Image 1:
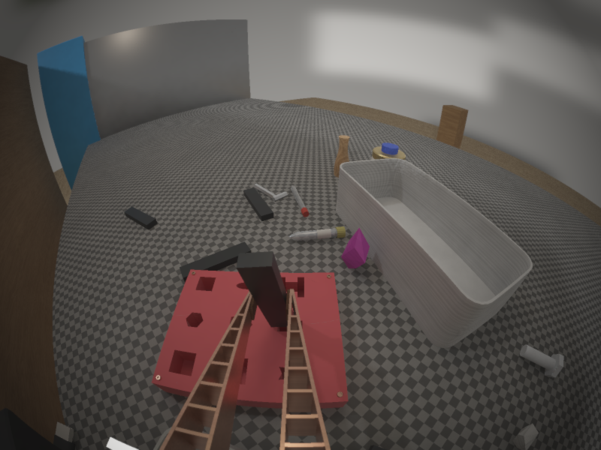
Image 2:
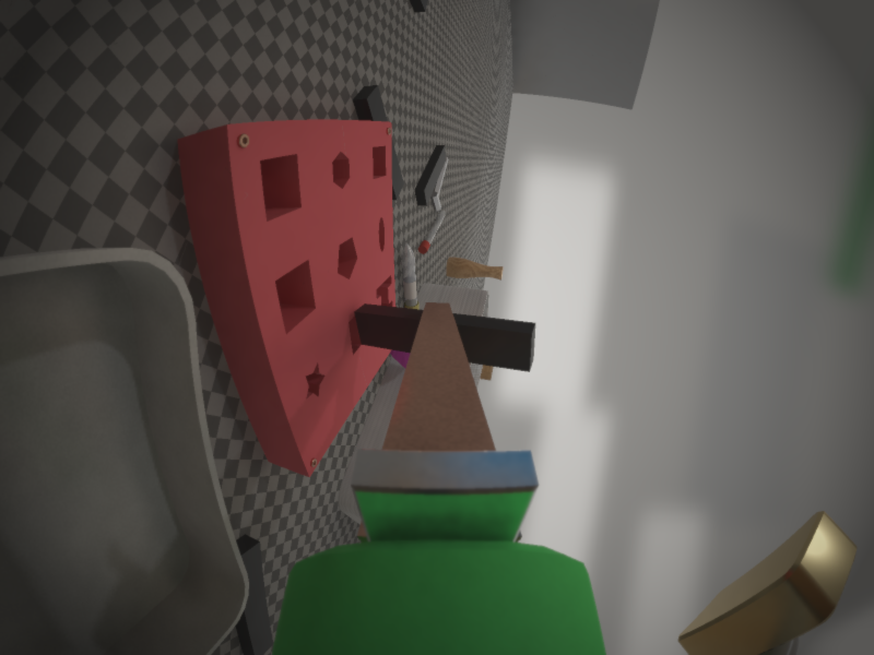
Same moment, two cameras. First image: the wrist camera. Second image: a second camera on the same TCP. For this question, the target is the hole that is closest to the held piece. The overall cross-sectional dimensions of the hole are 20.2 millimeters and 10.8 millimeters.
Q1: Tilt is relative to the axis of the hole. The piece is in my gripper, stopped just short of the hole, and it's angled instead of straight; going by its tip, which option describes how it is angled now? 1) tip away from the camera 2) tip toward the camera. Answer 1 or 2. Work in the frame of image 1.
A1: 1

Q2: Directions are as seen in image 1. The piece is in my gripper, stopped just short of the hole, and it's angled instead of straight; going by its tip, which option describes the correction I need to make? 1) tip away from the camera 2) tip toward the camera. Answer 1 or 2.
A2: 2

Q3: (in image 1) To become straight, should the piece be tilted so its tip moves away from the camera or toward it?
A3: It should be tilted so its tip moves toward the camera.

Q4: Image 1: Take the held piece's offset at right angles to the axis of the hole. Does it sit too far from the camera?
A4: Yes.

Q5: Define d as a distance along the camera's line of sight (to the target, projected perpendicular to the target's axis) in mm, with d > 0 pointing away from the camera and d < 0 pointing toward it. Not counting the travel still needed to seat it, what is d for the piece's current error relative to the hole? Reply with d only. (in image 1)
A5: 2

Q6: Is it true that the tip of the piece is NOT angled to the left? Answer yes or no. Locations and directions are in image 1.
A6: yes

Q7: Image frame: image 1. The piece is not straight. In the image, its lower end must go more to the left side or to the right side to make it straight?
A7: left

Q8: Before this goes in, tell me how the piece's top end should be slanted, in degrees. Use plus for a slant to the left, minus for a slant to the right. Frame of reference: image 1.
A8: -7°

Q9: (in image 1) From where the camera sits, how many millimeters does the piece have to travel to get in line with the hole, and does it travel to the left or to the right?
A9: 5 mm, to the right
